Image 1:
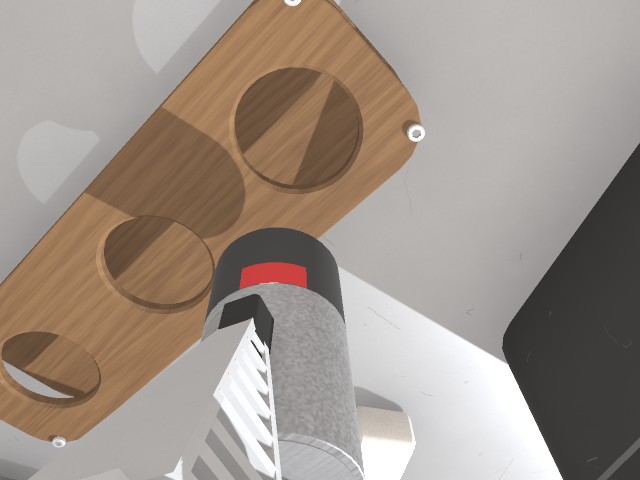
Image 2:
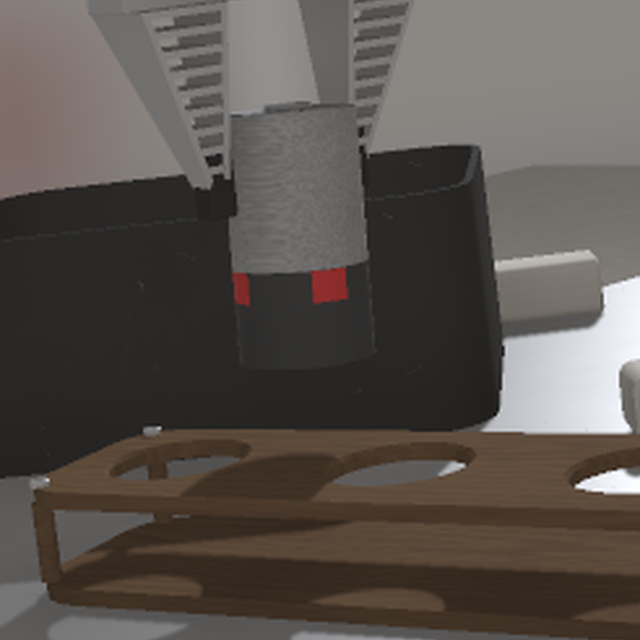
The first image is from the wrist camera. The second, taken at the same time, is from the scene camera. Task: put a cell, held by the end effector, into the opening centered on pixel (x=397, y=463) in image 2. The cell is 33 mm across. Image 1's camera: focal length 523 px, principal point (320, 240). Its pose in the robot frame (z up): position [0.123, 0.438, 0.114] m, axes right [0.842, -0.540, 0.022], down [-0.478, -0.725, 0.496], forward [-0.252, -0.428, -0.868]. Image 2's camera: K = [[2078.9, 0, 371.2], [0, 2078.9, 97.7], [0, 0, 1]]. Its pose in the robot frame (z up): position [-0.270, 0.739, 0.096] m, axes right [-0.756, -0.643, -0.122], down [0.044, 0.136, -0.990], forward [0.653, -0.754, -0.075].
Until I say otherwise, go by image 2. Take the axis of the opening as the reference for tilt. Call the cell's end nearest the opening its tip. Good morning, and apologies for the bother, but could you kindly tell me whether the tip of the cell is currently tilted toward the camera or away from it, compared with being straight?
Toward

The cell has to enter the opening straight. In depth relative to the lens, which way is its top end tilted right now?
Away from the lens

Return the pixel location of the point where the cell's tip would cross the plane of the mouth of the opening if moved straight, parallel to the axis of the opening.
(317, 437)

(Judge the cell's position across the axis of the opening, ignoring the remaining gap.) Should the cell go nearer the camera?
Yes

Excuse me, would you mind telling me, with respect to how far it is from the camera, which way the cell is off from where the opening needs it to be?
Too far from the camera

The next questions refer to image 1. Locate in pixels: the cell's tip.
(277, 279)

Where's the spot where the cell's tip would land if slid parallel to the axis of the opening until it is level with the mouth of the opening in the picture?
(280, 242)

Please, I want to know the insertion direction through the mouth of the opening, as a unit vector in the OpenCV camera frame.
[-0.02, -0.50, 0.87]

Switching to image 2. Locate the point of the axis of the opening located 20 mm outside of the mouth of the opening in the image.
(386, 377)

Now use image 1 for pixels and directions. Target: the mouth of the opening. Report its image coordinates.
(156, 267)

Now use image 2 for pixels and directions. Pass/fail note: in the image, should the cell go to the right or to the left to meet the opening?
To the right

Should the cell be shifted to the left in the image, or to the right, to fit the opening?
It should be shifted to the right.

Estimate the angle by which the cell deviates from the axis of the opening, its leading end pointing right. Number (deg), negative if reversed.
-3

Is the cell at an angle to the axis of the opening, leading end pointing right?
No

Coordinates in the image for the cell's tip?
(308, 358)

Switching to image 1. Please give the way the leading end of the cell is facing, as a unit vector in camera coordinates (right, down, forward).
[-0.05, -0.54, 0.84]

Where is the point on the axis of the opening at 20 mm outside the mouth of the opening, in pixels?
(138, 307)

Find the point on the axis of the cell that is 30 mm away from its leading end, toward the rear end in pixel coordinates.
(274, 361)

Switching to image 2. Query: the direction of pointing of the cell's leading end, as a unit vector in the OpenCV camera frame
[0.08, 1.00, 0.04]

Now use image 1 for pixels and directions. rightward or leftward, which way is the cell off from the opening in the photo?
rightward

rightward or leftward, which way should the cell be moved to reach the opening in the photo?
leftward

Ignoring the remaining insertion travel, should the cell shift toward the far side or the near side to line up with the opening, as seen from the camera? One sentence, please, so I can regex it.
It should shift toward the far side.
